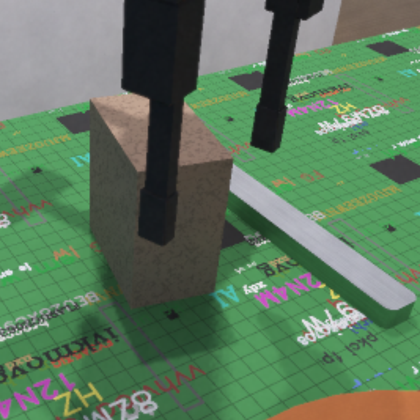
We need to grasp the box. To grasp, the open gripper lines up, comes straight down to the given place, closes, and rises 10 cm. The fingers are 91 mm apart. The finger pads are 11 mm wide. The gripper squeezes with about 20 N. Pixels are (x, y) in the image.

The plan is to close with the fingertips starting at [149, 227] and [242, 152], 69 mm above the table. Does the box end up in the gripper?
No
